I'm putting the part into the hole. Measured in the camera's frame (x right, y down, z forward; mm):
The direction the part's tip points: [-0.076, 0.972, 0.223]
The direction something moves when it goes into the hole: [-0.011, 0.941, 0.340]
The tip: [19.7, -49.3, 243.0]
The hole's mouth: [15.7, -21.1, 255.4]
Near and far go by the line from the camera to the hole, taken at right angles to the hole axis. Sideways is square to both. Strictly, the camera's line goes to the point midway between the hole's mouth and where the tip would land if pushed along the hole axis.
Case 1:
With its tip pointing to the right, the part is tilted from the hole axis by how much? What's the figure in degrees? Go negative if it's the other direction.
-3

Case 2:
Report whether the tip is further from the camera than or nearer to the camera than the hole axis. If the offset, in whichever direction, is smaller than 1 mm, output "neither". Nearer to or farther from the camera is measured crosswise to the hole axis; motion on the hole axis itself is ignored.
nearer

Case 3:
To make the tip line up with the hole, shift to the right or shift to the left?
left

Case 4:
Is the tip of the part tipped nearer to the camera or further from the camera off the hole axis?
nearer
